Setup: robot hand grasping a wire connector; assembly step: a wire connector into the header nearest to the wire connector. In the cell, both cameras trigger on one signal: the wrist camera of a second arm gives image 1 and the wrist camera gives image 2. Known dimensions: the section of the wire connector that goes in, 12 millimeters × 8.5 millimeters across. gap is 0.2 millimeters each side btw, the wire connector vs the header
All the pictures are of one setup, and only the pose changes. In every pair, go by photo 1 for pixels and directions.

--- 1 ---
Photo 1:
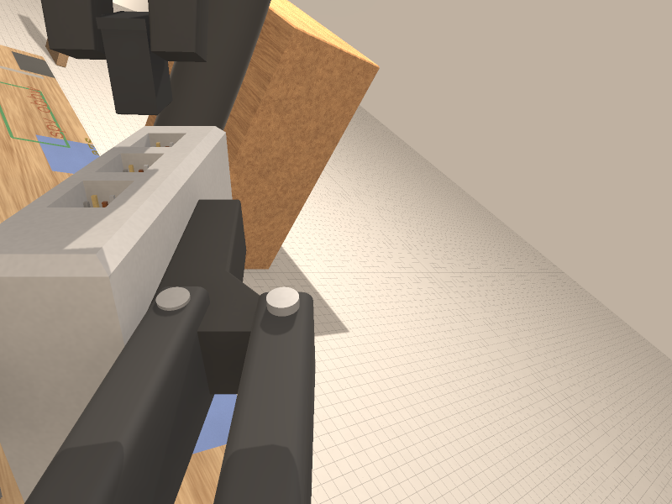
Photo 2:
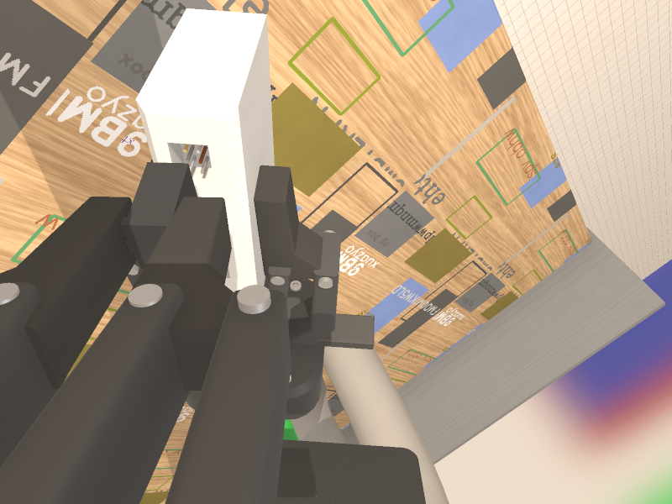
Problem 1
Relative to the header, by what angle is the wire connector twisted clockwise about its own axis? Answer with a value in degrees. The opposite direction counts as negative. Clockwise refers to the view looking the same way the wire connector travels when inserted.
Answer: -2

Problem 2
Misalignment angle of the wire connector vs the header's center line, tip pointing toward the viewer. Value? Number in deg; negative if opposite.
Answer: -4

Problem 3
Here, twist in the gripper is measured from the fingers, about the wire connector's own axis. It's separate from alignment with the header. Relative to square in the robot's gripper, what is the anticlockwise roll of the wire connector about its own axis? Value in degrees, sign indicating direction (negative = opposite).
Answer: -2

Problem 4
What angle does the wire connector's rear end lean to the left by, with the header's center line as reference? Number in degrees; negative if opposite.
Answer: -1

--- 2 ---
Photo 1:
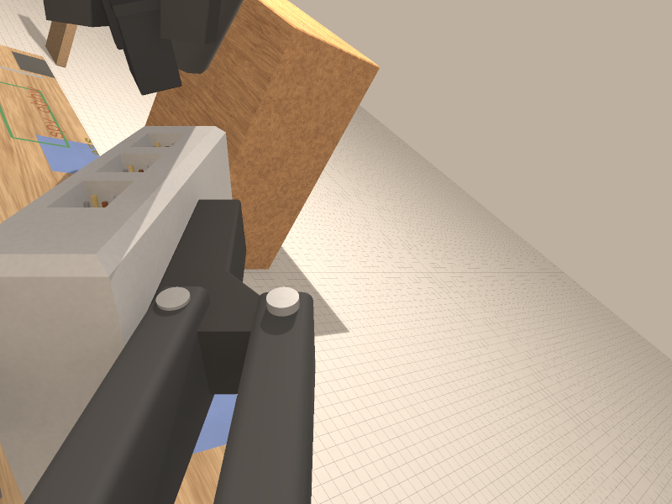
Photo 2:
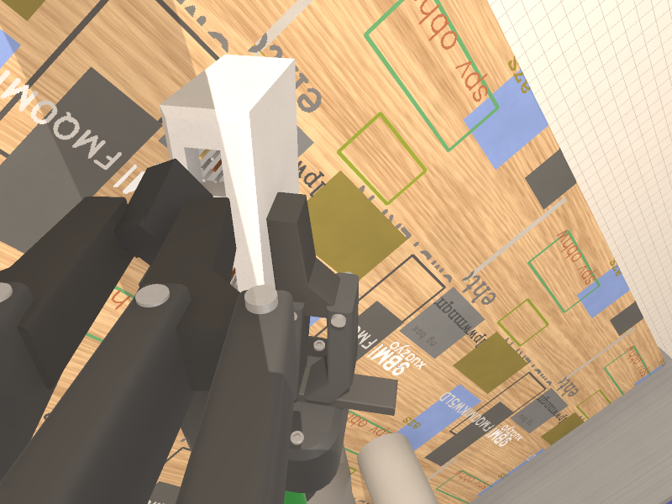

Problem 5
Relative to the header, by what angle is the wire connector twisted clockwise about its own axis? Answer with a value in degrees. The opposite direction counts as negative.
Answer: -27

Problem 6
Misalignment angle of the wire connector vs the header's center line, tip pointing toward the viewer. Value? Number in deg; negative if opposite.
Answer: -19

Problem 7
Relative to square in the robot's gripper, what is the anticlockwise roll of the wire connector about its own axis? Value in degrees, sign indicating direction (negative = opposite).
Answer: 29

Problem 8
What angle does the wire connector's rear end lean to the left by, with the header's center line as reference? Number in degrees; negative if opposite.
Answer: 7

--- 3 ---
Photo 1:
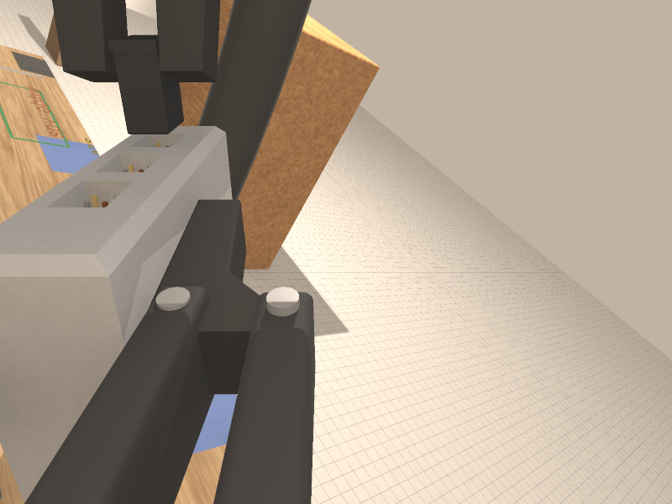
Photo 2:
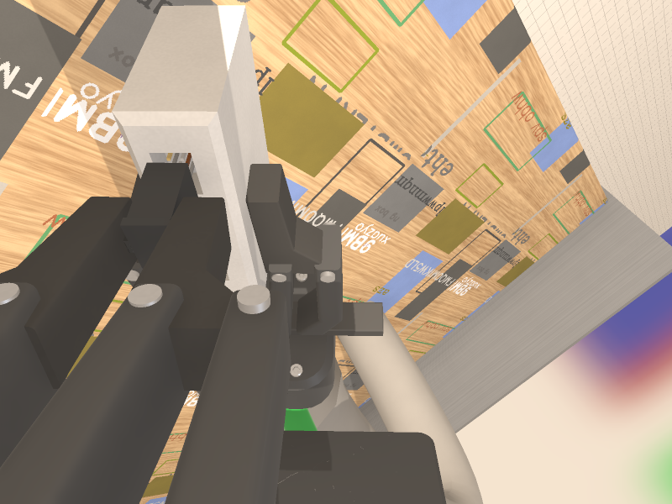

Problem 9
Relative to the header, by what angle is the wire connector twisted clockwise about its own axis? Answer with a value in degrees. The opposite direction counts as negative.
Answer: 0

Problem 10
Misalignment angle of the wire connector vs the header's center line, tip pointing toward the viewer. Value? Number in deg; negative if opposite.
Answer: 0

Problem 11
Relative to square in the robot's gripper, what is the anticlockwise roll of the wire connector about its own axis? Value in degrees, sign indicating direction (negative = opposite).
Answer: 0

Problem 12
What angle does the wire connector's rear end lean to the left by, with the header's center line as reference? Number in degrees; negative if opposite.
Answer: 0

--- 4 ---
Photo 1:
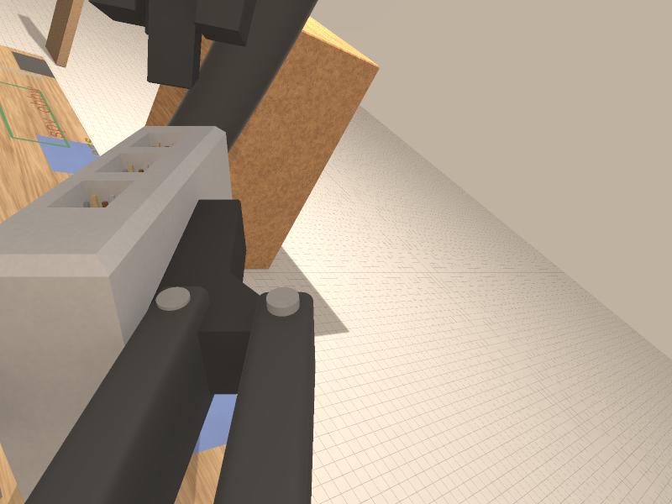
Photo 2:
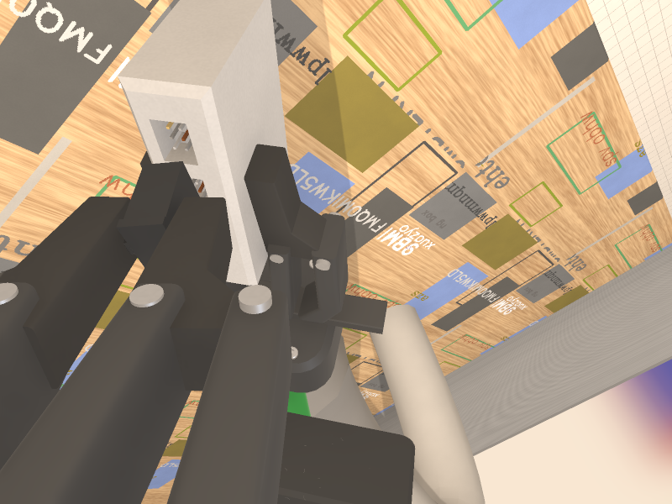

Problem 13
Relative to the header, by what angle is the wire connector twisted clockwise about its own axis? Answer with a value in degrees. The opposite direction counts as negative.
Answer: -7

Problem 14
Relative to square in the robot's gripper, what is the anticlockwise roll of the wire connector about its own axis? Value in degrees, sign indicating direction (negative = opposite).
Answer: 7

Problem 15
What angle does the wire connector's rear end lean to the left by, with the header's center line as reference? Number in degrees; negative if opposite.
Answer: -10

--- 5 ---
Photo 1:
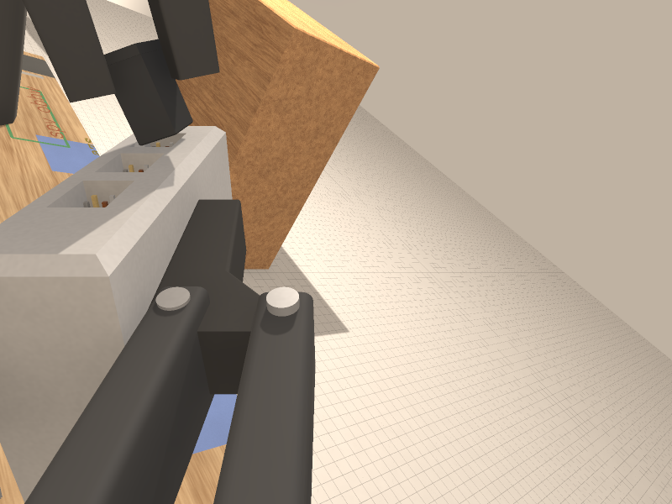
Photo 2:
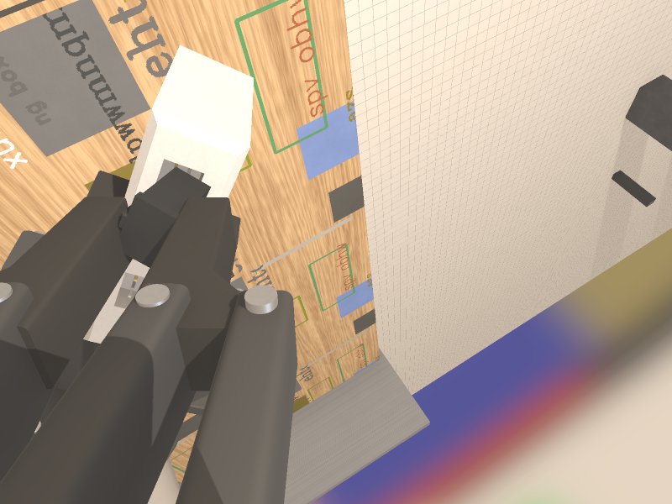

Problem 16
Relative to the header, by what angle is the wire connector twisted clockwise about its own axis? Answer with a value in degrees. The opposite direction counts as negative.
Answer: 2

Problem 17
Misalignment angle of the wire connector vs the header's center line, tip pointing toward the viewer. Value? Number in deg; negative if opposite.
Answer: 7

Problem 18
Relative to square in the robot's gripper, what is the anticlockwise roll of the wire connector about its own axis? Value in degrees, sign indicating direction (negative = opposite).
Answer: -30

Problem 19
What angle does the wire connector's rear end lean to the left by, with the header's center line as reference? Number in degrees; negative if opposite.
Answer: 16
